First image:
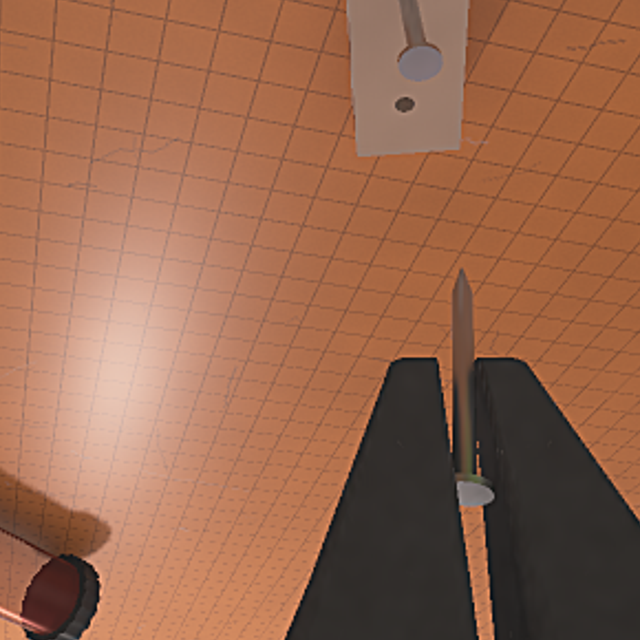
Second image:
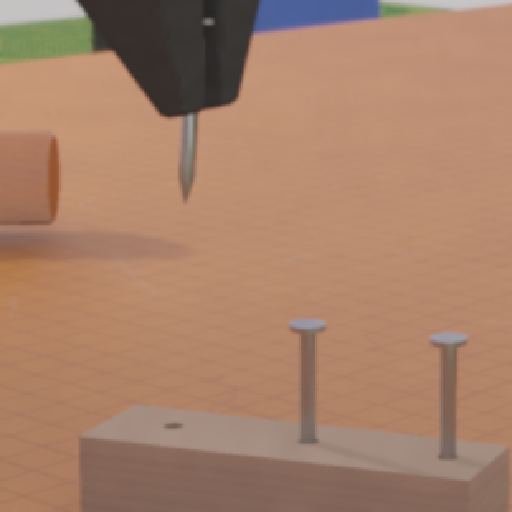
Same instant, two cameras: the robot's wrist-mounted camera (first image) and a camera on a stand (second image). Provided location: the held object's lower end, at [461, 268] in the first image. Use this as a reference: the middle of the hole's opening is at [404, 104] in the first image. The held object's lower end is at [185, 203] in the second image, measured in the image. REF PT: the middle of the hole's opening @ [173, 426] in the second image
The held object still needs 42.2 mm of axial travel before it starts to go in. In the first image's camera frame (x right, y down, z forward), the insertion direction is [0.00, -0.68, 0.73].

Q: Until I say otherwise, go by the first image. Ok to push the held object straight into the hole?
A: Not yet. Tilt the held object's rear end 8° right, pivoting on its tip. Move the held object 4.2 mm left and 4.4 mm away from the camera. Then guide it straight in.
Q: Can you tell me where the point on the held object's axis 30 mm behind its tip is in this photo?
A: [465, 473]
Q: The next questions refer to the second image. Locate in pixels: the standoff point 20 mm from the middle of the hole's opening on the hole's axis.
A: [171, 318]
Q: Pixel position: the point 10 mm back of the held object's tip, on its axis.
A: [188, 146]
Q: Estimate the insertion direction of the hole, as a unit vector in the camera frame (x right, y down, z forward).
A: [-0.03, 0.99, 0.17]
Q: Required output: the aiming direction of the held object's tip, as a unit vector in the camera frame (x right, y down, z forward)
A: [-0.06, 1.00, 0.03]
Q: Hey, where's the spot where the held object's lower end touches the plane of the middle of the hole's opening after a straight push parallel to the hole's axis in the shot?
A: [188, 434]
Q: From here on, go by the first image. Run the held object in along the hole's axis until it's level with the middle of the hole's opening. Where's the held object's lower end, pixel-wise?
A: [424, 82]
